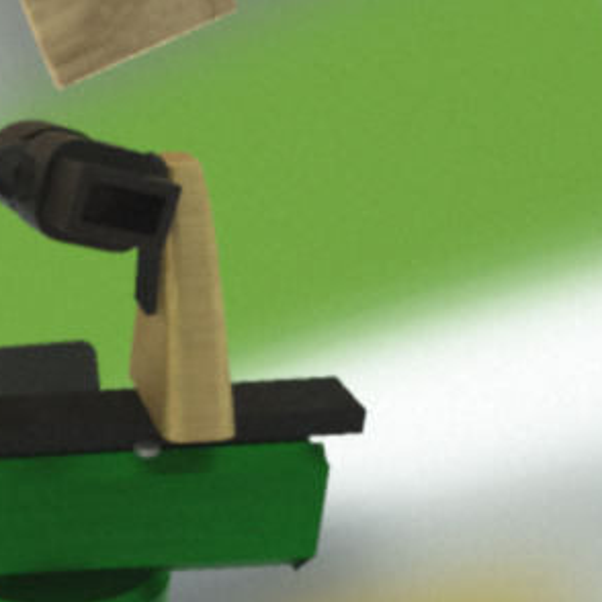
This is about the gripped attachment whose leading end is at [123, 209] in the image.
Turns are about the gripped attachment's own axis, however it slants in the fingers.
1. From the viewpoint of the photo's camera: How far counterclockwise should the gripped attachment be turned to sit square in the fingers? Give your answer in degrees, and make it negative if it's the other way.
15

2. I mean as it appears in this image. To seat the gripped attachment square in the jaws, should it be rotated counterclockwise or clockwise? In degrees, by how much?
counterclockwise, 15 degrees

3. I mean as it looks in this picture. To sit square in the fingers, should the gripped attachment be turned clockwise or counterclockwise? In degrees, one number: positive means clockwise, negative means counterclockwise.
-15

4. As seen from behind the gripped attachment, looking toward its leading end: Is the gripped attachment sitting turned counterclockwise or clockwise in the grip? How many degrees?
counterclockwise, 15 degrees
